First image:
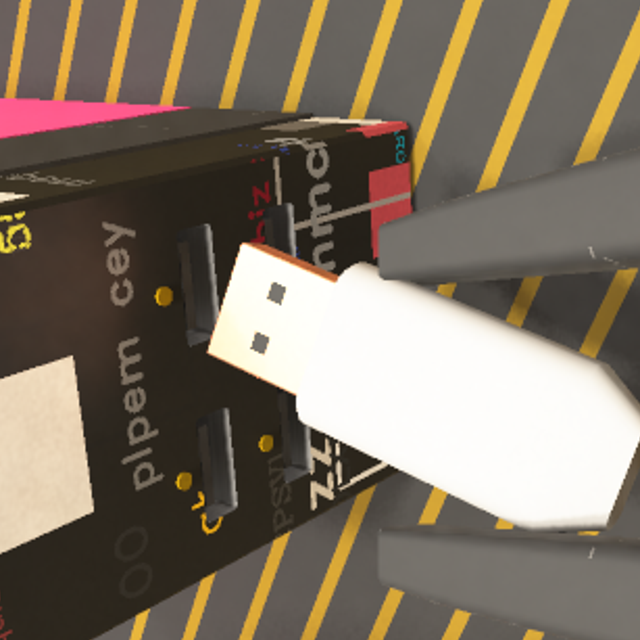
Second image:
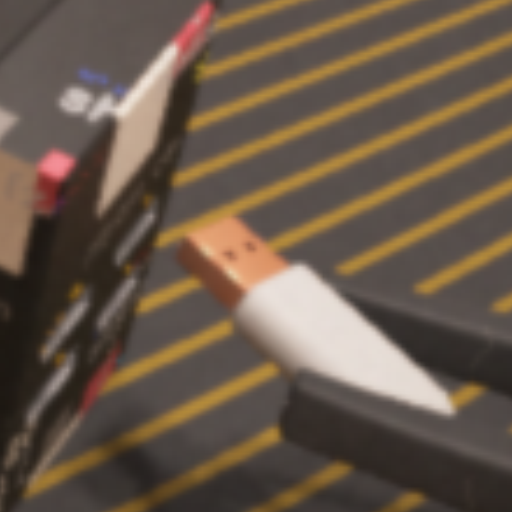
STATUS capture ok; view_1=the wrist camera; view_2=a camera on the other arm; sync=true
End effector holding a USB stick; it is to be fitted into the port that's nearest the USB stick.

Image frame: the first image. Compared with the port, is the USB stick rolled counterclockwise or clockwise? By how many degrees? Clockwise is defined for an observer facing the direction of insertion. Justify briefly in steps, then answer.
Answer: Across its tip, its midline runs from [217, 352] to [253, 242]
Matched to the port, that would run from [227, 350] to [242, 243]
So it's rolled about 17° clockwise
Final answer: Clockwise, 17°

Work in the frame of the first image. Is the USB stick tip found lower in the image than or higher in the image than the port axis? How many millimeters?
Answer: Lower, 0.8 mm

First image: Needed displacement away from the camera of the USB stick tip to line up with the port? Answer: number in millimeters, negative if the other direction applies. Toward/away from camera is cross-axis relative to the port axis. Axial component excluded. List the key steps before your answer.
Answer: The first image: tip at [235, 298], port at [199, 284]
The second image: tip at [202, 236], port at [138, 229]
Let g be the gap along the axis, d the offset away from the first image's camera, and s the offset downward in the first image
s ≈ 0.8 mm
In the first image it looks 3.8 mm out along the axis: 0.71 g + 0.7 d = 3.8
In the second image it looks -3.0 mm across the axis (down is positive): 0.91 d + 0.43 s = -3.0
Solving: g = 9.0 mm, d = -3.7 mm
Final answer: 3.7

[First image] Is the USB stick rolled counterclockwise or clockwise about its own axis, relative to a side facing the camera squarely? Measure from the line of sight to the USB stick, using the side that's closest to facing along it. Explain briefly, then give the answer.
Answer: Across its tip, its midline runs from [217, 352] to [253, 242]
Square to the camera, that would run from [211, 352] to [258, 244]
So it's rolled about 12° counterclockwise
Final answer: Counterclockwise

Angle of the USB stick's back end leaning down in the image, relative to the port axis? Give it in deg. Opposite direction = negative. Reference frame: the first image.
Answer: 13

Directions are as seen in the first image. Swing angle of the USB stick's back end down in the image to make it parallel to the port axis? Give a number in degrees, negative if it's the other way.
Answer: -13

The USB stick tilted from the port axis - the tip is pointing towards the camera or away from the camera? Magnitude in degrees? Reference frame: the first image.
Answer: Towards, 11°

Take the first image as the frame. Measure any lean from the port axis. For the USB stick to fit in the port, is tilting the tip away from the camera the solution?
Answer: Yes
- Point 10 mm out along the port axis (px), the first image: [267, 295]
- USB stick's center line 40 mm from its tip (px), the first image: [583, 455]
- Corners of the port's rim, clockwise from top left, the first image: [175, 231], [210, 222], [221, 335], [188, 346]
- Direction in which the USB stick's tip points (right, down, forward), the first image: [-0.85, -0.39, 0.36]
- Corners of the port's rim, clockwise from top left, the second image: [160, 191], [153, 217], [114, 269], [121, 243]
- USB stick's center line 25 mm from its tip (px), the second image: [335, 357]
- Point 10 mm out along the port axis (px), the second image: [201, 260]
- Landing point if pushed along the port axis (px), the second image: [144, 208]
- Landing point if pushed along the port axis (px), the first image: [173, 288]
